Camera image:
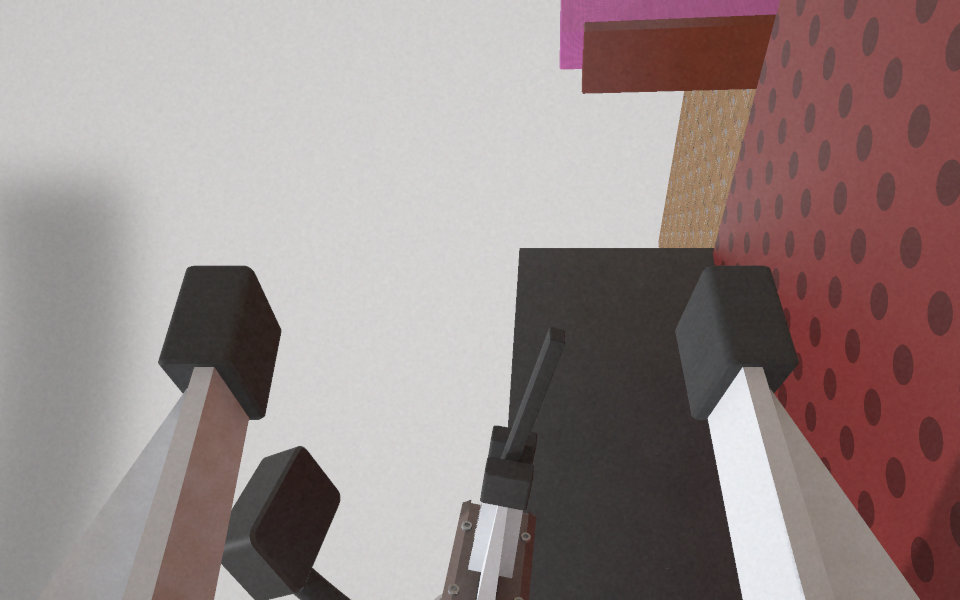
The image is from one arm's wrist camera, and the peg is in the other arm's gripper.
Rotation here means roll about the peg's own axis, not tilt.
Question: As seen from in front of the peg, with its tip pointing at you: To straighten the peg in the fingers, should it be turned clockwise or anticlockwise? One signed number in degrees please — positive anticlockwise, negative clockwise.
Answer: -4.1
